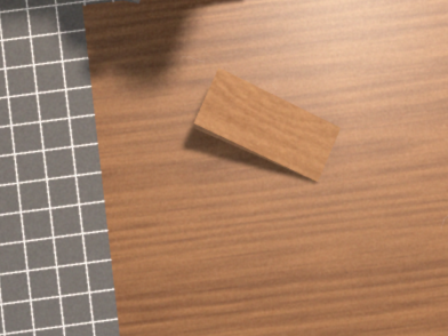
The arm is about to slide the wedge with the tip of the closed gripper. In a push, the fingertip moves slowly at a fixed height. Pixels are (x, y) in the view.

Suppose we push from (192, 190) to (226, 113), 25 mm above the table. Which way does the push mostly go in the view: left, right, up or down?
up

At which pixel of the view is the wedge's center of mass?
(250, 119)

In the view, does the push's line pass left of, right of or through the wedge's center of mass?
Left of it

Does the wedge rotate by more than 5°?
Yes.
